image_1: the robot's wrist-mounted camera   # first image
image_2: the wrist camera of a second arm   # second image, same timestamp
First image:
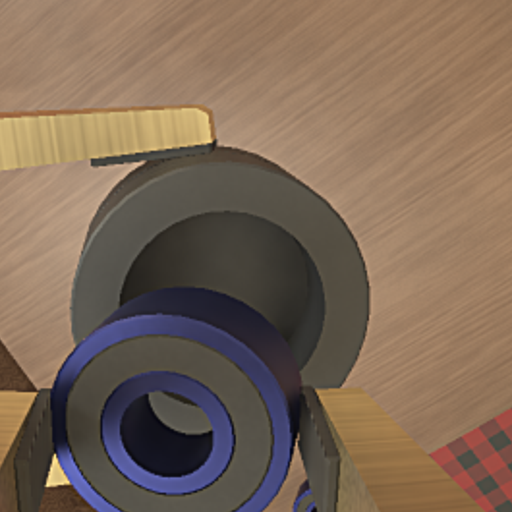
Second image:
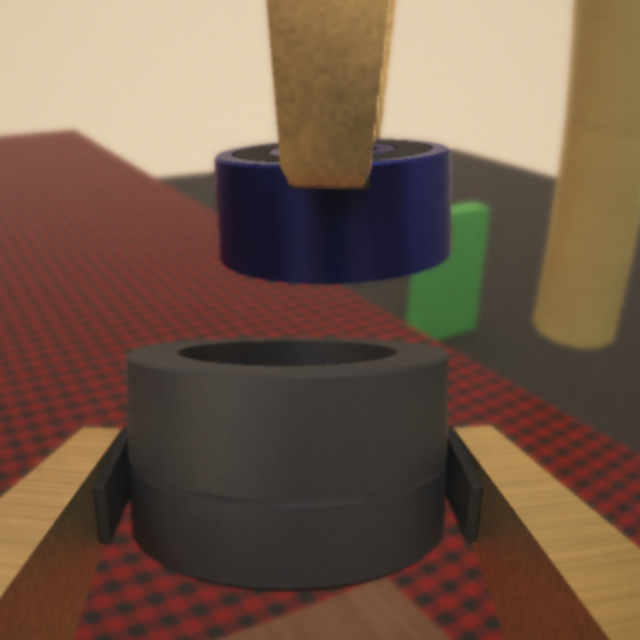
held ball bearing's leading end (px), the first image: [190, 395]
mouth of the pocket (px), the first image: [223, 313]
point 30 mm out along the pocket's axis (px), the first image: [253, 399]
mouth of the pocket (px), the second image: [287, 351]
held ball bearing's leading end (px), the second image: [335, 250]
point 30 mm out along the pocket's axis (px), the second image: [286, 116]
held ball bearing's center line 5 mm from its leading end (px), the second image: [334, 209]
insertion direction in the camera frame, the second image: [0.00, 1.00, -0.08]
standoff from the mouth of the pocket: 13 mm
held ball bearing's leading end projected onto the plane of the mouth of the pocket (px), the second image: [335, 356]
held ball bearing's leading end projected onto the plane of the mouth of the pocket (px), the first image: [184, 360]
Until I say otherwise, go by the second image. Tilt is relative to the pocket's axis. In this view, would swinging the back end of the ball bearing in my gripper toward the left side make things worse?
Yes
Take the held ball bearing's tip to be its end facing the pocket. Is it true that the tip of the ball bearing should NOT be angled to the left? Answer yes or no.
no
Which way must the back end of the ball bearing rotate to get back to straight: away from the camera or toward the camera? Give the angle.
Away from the camera, 15.6°
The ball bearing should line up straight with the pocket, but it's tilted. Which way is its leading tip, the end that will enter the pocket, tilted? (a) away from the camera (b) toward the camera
a
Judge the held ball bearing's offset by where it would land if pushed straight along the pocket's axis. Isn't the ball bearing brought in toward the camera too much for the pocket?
Yes
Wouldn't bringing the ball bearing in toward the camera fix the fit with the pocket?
No
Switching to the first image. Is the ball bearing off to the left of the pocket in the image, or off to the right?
It's off to the left.
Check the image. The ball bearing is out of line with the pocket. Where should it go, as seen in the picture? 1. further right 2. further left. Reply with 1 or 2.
1
